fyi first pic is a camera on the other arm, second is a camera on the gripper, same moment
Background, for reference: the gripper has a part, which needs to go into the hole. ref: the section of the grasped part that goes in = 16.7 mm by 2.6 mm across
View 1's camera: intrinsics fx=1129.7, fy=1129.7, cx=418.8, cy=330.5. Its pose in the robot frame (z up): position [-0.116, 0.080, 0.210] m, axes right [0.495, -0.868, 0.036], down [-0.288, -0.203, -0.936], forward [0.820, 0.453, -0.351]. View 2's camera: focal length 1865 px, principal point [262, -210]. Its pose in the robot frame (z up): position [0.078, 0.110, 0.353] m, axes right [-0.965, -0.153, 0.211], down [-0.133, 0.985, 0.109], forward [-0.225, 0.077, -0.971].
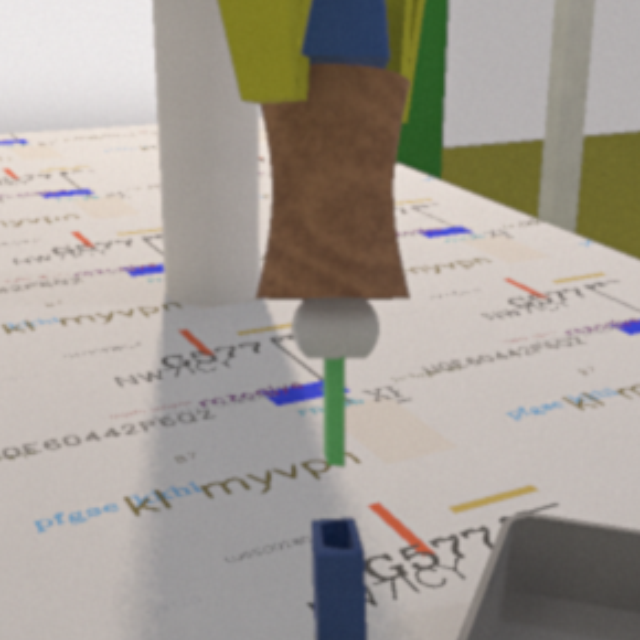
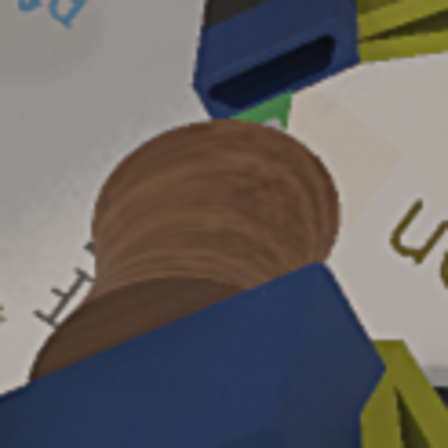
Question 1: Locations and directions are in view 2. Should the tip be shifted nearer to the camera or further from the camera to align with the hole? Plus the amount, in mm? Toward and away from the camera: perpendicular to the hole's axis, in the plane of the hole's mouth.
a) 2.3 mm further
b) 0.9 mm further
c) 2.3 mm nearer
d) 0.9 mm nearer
c

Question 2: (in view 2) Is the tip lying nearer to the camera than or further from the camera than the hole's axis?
Further

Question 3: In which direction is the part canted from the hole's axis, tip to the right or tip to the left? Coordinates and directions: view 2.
Right

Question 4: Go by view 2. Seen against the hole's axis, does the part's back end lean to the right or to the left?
Left

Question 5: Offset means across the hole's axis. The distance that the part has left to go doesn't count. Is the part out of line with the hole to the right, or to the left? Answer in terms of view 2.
left

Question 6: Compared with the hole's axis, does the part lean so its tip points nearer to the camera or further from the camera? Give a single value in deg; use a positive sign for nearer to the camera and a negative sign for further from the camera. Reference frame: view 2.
0

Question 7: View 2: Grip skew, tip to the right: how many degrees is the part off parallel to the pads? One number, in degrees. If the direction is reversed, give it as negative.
5
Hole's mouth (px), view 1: [336, 534]
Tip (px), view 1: [333, 460]
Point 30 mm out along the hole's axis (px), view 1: [330, 345]
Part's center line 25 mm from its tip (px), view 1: [333, 305]
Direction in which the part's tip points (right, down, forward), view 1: [0.00, 1.00, 0.01]
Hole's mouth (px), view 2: [275, 74]
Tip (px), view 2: [240, 123]
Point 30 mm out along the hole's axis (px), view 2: [270, 179]
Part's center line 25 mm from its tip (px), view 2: [216, 218]
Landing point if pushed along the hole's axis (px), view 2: [243, 88]
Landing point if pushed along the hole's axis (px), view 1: [335, 526]
